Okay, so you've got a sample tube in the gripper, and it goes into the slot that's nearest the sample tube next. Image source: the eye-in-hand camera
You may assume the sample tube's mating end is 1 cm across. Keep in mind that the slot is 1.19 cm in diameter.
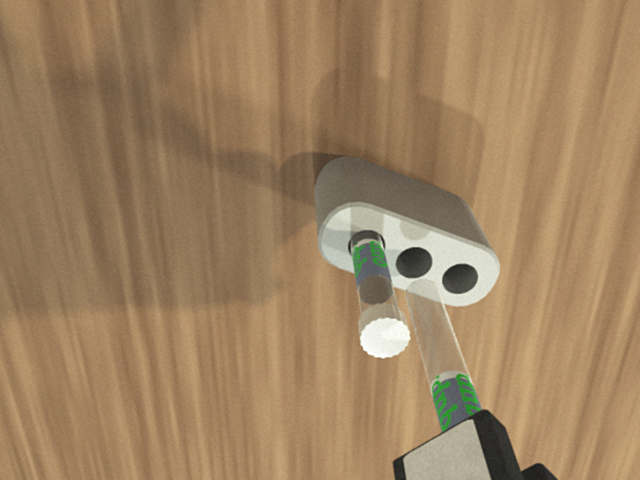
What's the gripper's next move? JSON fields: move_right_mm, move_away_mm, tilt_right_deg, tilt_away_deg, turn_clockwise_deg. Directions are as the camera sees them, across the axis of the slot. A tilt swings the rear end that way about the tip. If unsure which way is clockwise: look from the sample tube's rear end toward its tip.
{"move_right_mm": 0.5, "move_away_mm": -0.2, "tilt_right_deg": 0, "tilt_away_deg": 0, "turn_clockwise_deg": 0}
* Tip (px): (421, 291)
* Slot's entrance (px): (414, 263)
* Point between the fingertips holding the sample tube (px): (475, 470)
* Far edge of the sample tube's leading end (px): (425, 303)
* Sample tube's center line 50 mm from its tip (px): (459, 411)

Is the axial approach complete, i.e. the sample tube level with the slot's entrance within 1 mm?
No
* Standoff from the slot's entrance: 16.0 mm
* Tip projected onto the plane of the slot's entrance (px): (412, 263)
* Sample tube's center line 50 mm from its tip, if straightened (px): (459, 412)
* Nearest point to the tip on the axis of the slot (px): (422, 290)
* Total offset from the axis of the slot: 0.5 mm
